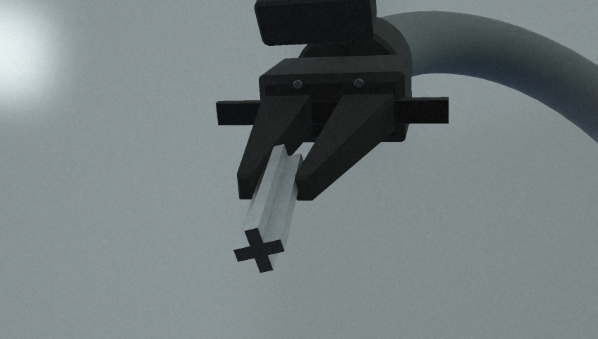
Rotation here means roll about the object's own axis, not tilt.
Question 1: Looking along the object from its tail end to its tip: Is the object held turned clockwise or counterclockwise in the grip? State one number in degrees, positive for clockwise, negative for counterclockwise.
12

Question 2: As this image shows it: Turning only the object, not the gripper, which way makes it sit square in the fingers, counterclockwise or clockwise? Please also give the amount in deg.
12° clockwise

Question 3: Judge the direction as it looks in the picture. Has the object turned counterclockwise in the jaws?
Yes

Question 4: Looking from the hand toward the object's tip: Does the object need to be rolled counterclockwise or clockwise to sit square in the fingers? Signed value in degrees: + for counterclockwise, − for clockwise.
12
